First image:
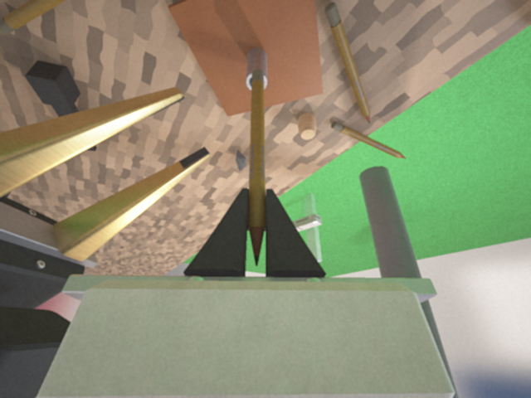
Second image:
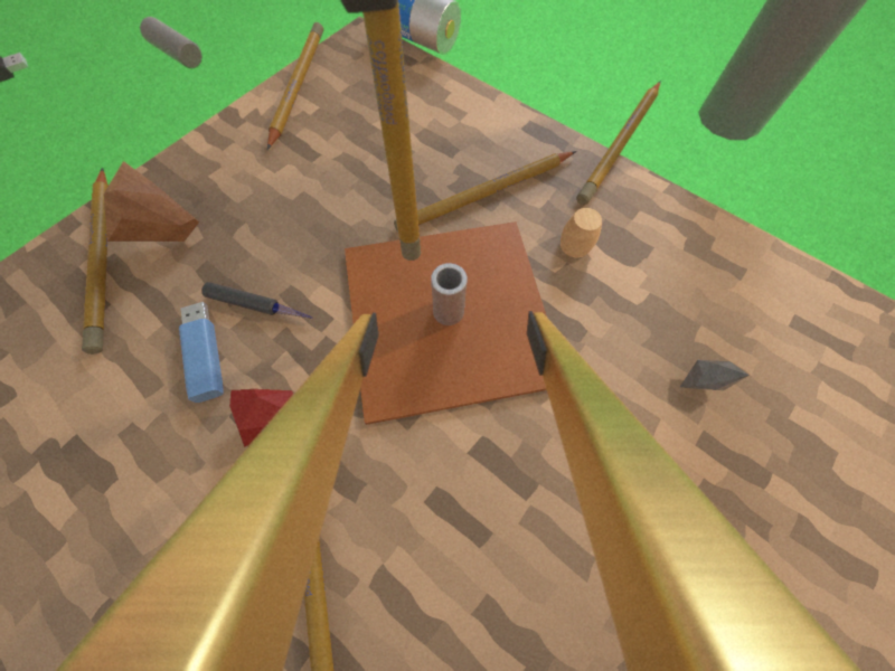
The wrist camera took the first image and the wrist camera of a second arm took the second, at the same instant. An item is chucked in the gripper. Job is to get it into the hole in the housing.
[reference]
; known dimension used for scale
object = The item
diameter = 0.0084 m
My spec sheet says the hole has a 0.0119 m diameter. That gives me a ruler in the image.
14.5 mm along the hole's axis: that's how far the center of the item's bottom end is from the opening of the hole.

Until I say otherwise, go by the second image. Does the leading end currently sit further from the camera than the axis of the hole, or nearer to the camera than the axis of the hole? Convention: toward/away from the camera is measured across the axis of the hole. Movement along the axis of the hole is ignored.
Further
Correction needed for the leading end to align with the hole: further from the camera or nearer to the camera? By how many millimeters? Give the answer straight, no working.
4.6 mm nearer
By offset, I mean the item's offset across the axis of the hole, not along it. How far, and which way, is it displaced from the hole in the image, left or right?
16.2 mm left
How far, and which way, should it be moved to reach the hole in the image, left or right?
16.2 mm right
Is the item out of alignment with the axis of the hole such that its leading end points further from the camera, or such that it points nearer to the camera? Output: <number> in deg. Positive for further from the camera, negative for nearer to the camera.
-1
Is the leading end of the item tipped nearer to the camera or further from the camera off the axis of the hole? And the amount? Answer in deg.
1 degree nearer
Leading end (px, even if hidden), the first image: (257, 73)
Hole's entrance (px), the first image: (256, 82)
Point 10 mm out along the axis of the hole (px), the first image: (256, 91)
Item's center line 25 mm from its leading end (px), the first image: (257, 97)
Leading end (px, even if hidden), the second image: (411, 254)
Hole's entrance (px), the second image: (449, 278)
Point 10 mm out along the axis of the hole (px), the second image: (449, 266)
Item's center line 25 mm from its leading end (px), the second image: (406, 215)
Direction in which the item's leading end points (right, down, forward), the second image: [-0.01, 0.41, 0.91]
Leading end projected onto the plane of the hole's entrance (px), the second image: (413, 271)
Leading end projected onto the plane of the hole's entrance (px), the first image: (258, 61)
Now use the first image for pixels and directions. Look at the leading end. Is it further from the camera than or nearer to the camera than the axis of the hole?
Nearer
